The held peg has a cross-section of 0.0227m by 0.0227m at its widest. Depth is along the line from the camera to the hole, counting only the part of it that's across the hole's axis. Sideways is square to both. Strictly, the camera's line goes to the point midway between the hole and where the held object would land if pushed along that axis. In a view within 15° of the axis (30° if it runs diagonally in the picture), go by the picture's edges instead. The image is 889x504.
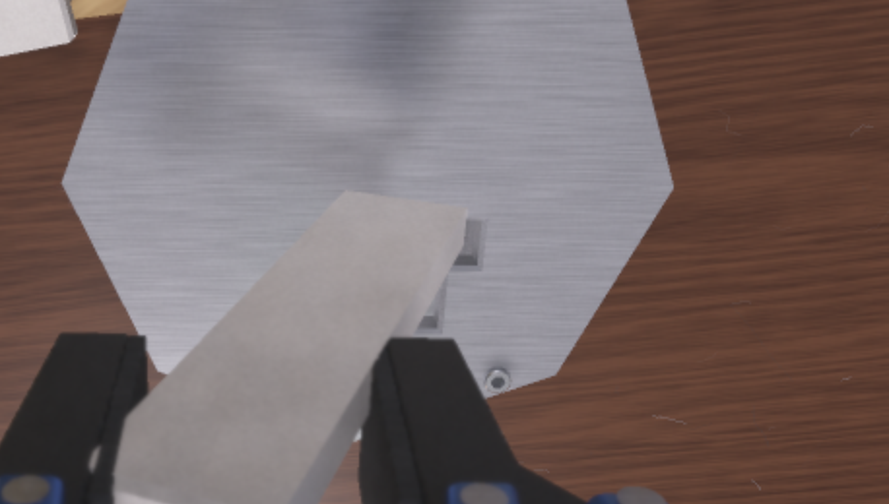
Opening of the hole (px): (416, 277)
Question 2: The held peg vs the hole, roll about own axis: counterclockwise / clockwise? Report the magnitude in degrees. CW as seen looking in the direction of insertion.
0 degrees
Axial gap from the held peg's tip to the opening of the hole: 24 mm
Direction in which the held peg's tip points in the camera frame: [0.39, -0.38, 0.84]
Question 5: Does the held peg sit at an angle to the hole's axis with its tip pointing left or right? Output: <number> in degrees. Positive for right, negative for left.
20
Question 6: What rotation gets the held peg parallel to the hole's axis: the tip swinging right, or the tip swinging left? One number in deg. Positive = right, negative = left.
-20
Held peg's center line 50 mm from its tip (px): (314, 379)
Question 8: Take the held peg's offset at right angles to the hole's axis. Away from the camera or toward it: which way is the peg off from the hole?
toward
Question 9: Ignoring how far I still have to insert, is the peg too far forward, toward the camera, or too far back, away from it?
It's too far forward.
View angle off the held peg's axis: 26 degrees
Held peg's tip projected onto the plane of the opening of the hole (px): (387, 209)
